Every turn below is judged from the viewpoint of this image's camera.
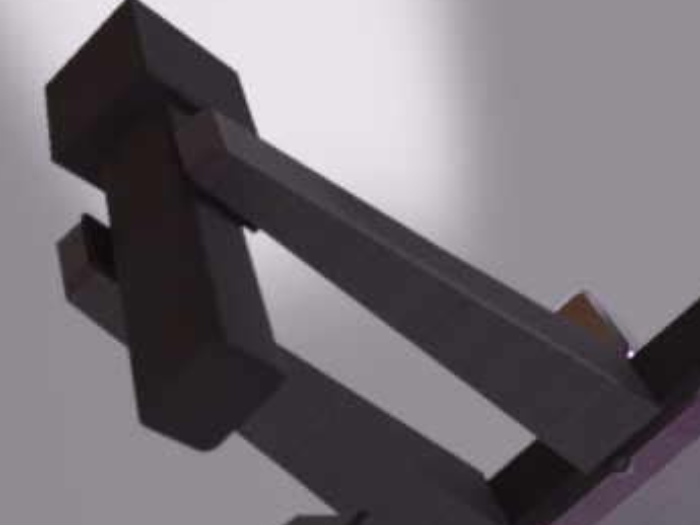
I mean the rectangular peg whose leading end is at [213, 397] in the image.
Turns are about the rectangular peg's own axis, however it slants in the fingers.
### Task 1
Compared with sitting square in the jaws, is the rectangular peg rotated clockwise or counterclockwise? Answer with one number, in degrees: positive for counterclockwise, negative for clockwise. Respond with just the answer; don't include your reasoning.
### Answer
+4
